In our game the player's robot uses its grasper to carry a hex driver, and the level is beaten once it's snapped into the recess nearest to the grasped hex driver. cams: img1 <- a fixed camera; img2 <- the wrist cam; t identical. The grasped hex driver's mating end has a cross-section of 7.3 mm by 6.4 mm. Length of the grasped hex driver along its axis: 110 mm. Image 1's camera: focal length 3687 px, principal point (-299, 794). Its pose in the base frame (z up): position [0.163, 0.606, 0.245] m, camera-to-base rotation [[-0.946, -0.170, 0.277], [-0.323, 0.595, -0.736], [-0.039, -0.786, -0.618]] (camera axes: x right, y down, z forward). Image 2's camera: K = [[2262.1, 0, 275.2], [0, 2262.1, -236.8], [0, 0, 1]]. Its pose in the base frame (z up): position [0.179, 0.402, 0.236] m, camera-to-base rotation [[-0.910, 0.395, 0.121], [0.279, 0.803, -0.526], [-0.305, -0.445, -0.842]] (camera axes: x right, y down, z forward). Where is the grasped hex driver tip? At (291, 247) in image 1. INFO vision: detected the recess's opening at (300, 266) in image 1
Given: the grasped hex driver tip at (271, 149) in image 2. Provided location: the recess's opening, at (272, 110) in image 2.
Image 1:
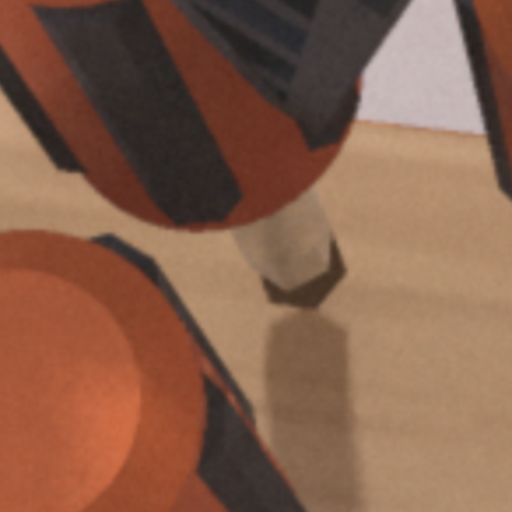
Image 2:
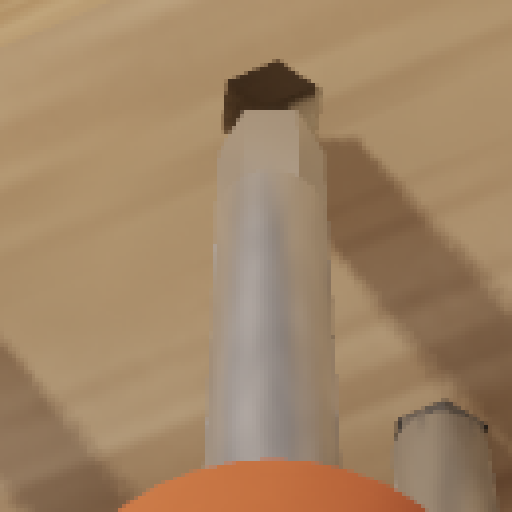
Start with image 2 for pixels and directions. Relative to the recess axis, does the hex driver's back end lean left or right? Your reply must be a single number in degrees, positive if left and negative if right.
0.0
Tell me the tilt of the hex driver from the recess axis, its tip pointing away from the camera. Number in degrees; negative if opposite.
0.0
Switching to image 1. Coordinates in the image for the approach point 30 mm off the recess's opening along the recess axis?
(256, 178)
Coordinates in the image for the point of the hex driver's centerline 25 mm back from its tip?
(254, 173)
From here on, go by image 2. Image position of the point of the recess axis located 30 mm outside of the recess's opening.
(273, 336)
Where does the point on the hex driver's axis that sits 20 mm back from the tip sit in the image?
(271, 302)
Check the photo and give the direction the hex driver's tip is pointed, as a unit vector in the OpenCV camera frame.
[0.00, -0.30, 0.95]
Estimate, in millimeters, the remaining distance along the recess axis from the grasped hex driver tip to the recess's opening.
6 mm
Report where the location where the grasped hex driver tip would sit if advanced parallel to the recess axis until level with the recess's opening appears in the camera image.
(270, 109)
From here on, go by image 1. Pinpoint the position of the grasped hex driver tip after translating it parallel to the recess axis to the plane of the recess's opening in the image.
(299, 264)
